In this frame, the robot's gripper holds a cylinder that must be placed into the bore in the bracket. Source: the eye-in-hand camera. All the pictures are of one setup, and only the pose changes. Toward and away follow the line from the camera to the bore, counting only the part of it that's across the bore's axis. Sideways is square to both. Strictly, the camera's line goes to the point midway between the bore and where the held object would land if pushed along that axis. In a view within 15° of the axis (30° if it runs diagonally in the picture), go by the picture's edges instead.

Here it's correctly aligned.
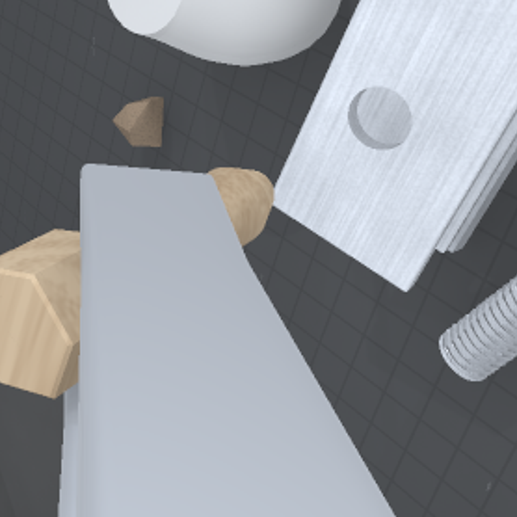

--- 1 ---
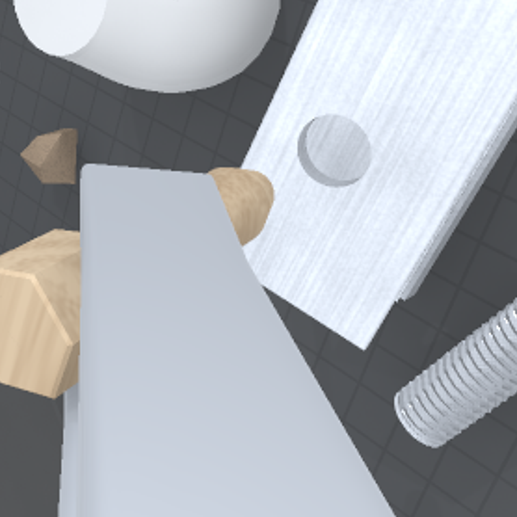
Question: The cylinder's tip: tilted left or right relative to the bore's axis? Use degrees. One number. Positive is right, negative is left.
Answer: 7

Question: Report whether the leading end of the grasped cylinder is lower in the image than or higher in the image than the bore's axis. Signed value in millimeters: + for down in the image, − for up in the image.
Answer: 2

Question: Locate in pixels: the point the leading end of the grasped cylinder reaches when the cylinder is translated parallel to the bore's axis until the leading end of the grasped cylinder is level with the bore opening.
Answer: (304, 157)

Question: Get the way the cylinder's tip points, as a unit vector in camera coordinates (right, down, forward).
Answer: [0.63, -0.24, 0.74]

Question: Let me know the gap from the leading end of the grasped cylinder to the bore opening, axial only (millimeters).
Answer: 29

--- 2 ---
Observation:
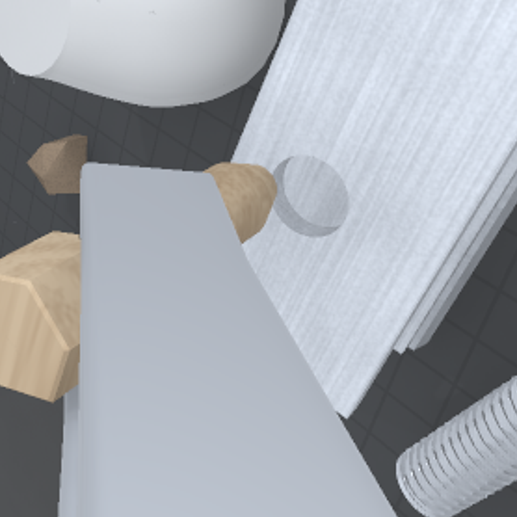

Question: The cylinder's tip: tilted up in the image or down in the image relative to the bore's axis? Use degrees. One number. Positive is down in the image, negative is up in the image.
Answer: -1

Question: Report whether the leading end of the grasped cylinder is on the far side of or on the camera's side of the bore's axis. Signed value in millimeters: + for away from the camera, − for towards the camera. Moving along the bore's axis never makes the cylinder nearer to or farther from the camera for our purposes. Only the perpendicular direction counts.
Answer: 6

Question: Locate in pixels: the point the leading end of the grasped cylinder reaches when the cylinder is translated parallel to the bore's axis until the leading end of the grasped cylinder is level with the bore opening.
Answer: (264, 181)

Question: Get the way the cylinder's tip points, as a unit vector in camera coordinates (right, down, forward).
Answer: [0.64, -0.27, 0.72]

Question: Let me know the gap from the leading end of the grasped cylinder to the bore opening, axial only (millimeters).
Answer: 3

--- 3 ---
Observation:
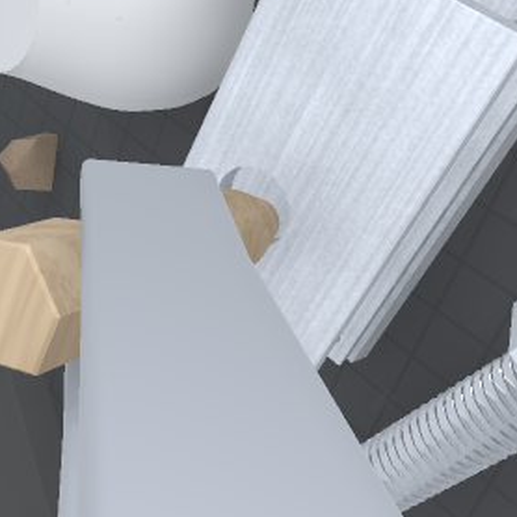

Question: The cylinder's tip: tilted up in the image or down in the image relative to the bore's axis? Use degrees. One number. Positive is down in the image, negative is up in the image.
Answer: 6

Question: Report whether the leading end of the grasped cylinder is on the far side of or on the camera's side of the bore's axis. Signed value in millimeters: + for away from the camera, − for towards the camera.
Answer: -1

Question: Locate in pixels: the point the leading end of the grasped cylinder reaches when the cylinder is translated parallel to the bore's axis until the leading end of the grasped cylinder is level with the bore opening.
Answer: (262, 219)

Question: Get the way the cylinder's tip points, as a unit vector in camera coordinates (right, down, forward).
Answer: [0.66, -0.10, 0.74]

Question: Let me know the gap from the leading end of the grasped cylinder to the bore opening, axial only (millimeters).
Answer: 1

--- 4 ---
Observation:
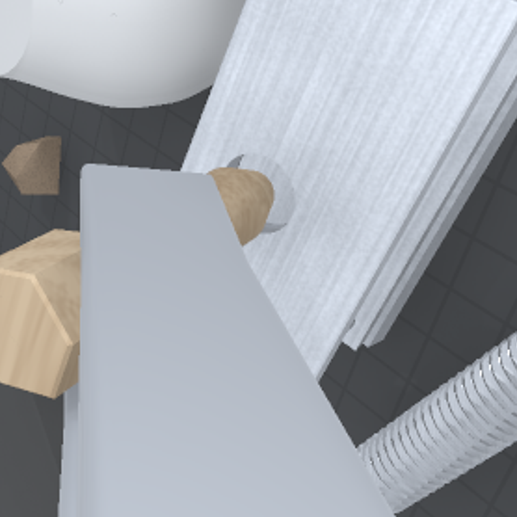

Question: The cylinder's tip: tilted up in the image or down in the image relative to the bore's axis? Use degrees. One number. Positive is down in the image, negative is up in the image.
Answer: 0

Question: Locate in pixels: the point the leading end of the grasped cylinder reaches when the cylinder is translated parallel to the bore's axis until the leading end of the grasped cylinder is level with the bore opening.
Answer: (255, 190)

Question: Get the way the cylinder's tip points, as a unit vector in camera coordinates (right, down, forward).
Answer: [0.63, -0.24, 0.74]

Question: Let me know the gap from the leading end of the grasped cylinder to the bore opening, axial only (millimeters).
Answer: 0

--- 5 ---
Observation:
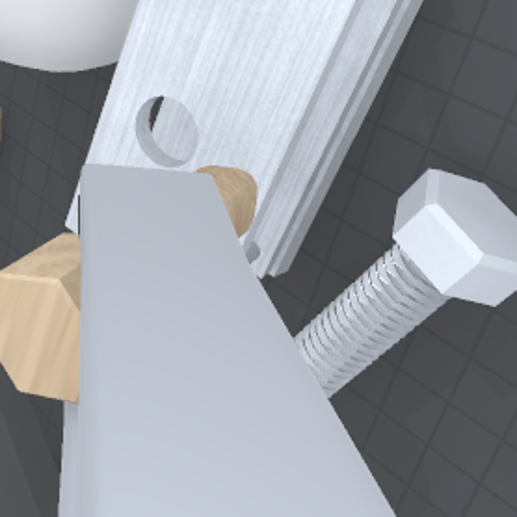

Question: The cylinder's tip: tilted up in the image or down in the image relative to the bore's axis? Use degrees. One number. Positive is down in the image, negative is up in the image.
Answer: -2

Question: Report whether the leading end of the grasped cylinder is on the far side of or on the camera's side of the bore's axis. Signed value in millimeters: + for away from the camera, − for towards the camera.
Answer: -16

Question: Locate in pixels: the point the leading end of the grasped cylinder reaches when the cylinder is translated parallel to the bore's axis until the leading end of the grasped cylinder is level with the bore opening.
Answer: (262, 173)

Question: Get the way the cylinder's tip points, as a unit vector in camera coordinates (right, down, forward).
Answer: [0.54, -0.25, 0.81]

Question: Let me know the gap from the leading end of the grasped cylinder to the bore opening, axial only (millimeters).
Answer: 11

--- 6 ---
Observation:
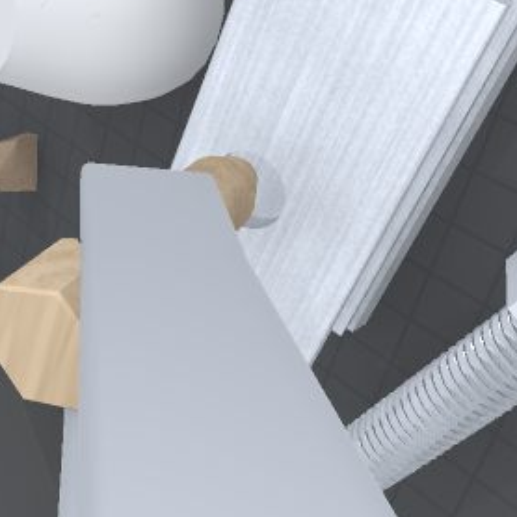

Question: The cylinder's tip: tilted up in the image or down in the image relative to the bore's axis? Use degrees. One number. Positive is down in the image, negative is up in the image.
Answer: -4

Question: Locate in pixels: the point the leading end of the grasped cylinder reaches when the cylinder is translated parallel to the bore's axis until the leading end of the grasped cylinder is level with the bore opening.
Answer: (243, 172)

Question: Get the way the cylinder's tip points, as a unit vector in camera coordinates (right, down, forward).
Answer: [0.53, -0.31, 0.79]

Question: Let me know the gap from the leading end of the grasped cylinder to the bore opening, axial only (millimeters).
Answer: 3
